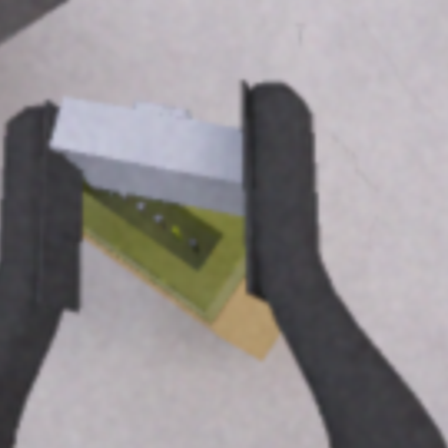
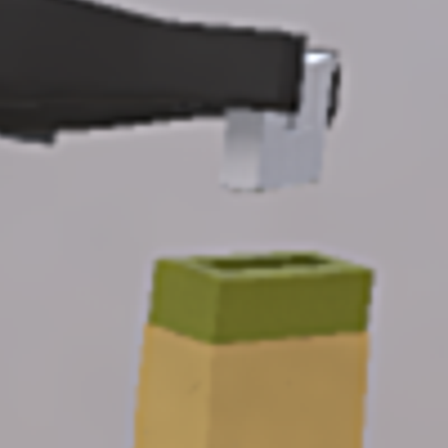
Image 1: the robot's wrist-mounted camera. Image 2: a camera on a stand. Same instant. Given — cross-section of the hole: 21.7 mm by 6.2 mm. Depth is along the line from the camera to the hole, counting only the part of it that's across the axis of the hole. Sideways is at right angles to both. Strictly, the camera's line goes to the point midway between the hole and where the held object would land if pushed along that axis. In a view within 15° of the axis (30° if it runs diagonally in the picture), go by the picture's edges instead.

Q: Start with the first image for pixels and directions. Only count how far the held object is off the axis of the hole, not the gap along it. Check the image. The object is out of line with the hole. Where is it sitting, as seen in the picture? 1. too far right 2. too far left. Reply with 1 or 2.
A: 1
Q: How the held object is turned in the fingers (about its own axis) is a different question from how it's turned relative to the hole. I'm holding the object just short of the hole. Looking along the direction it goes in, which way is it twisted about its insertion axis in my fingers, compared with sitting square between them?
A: Clockwise
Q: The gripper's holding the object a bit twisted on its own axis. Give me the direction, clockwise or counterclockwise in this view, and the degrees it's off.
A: Clockwise, 13°
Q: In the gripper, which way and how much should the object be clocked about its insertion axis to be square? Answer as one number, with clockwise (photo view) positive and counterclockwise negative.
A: -13°
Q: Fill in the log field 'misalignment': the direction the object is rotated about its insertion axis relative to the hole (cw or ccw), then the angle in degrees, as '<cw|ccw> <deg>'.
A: ccw 23
